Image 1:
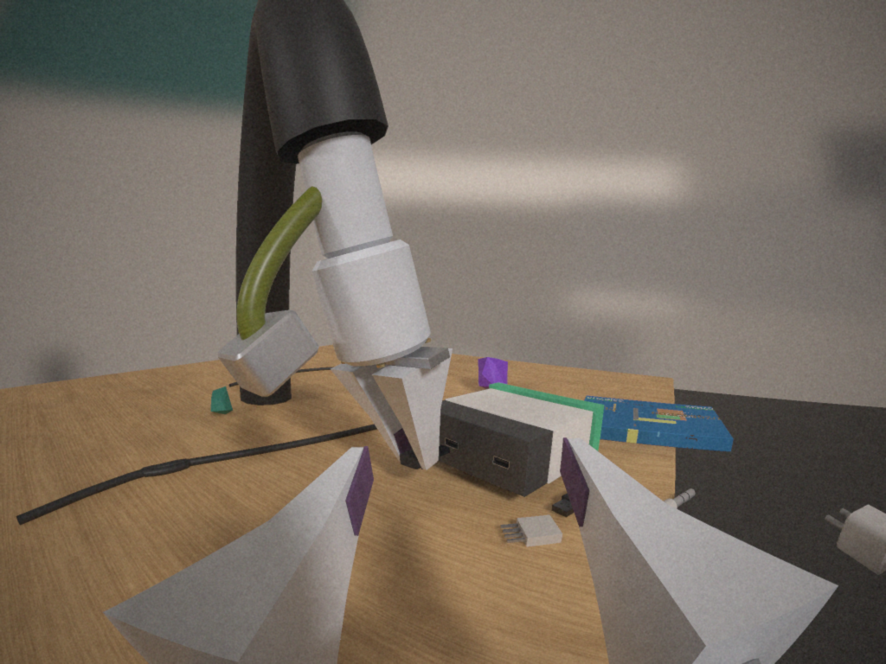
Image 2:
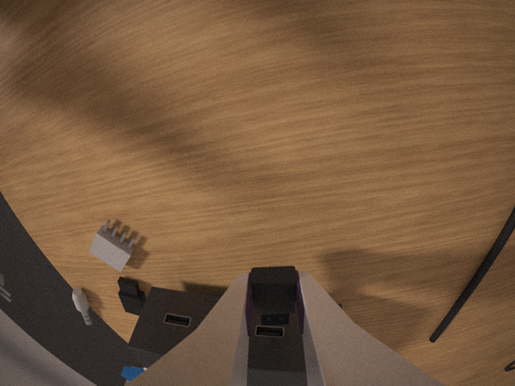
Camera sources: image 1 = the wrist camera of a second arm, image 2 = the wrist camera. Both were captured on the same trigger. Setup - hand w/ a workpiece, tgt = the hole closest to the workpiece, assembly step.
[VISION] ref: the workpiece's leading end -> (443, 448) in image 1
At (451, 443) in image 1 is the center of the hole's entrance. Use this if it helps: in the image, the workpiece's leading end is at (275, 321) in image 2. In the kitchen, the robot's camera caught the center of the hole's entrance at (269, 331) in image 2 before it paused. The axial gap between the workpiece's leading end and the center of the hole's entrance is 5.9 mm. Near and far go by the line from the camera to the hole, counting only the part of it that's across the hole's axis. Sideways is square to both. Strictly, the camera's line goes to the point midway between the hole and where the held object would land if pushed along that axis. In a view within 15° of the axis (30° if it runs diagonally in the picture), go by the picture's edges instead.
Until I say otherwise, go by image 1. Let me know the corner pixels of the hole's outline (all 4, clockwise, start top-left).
(445, 438), (458, 442), (457, 449), (445, 444)

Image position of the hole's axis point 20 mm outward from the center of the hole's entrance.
(430, 450)

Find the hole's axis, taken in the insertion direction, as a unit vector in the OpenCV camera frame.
[0.72, -0.05, 0.69]

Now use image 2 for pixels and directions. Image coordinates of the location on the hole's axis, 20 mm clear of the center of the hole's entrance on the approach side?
(271, 308)

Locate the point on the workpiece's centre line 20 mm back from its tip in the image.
(274, 295)

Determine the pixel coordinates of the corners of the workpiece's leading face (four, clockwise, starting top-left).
(261, 317), (288, 316), (288, 324), (261, 325)

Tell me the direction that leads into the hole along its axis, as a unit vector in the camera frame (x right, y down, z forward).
[0.00, 0.82, 0.57]

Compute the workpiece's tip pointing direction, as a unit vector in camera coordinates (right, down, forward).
[0.06, 0.83, 0.55]

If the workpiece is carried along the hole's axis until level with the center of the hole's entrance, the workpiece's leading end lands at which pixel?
(274, 327)

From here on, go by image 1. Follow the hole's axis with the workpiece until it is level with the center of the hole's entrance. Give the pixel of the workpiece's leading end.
(449, 446)

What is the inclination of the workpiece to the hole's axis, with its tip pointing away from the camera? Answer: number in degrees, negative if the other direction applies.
3

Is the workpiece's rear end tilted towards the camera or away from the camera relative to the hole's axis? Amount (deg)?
3° towards

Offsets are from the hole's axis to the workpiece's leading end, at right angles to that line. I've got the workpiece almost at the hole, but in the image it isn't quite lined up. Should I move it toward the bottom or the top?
top

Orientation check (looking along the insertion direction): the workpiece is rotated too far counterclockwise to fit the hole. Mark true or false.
True

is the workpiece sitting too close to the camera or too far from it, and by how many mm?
too far from the camera, 3.0 mm

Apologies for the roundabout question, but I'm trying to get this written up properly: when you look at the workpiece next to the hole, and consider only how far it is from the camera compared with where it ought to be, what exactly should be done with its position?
Move it closer to the camera

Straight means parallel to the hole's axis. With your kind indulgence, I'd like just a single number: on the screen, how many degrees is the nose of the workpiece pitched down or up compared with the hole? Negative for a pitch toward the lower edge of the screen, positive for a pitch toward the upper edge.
+2°

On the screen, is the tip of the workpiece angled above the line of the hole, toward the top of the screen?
Yes
